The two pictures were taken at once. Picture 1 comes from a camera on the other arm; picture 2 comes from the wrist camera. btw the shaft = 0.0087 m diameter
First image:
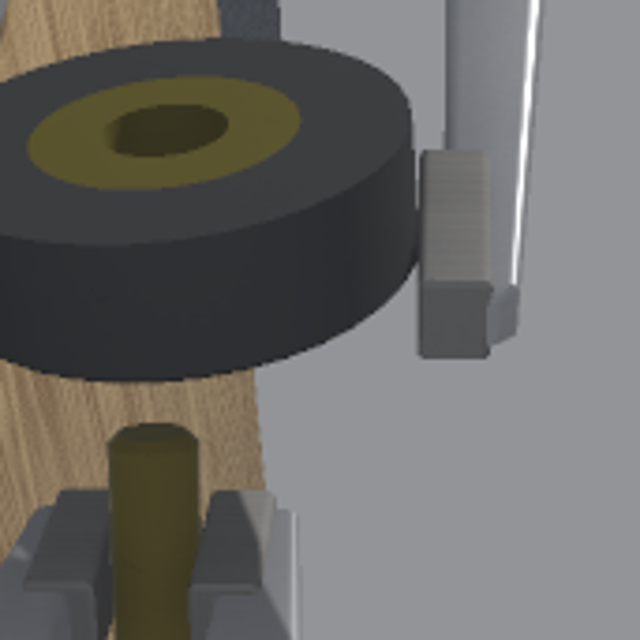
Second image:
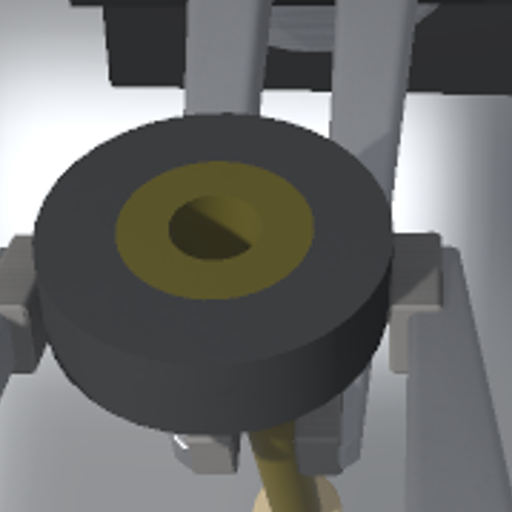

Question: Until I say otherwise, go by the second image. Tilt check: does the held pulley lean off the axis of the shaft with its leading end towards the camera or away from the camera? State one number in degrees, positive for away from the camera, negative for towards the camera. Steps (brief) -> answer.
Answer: If it were straight, the held pulley would be seen about 27° from end-on
It's seen about 43° from end-on
Its rear end leans 43 - 27 = 16° away from the camera, so its leading end points towards the camera
So: -16

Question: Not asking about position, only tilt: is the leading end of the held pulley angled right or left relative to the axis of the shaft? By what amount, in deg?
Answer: 9 degrees left

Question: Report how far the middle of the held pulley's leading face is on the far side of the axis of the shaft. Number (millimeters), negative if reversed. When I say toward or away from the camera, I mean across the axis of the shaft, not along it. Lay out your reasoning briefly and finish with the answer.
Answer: The second image: leading end at (218, 302), shaft at (259, 364)
The first image: leading end at (184, 263), shaft at (153, 431)
Let g be the gap along the axis, d the offset away from the second image's camera, and s the offset to the right in the second image
s ≈ -2.9 mm
In the second image it looks 9.0 mm out along the axis: 0.41 g + 0.91 d + 0.02 s = 9.0
In the first image it looks 15.4 mm out along the axis: 0.96 g - 0.27 d - 0.04 s = 15.4
Solving: g = 16.6 mm, d = 2.5 mm
So: 2.5

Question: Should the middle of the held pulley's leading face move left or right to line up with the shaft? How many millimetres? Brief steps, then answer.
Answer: Leading end at (218, 302), shaft at (259, 364)
Gap along the axis ≈ 16.6 mm
Pushed straight on, it lands at (234, 354)
Its miss has a component of 21.2 px left
Scale that way ≈ 7.33 px/mm
Offset = 21.2 / 7.33 = 2.9 mm
So: 2.9 mm right
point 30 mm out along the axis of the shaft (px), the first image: (144, 113)
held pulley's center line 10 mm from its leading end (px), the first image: (169, 163)
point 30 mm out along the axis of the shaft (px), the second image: (232, 263)
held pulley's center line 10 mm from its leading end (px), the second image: (216, 246)
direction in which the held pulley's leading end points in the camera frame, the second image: [-0.04, 0.75, 0.66]
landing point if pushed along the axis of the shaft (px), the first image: (188, 436)

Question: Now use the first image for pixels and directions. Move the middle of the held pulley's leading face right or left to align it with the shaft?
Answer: left

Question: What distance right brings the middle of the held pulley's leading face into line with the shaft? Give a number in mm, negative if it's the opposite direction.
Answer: -3.3
